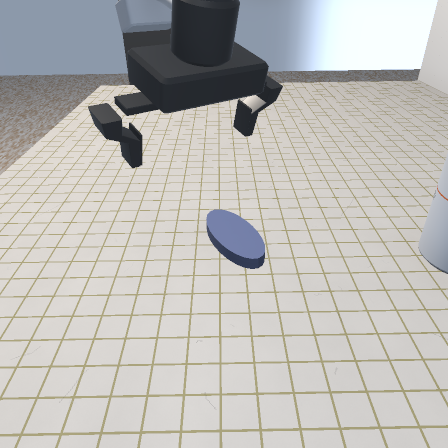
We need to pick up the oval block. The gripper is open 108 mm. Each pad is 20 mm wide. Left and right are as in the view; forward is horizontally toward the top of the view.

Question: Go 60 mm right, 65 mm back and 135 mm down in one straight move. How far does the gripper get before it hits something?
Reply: About 121 mm
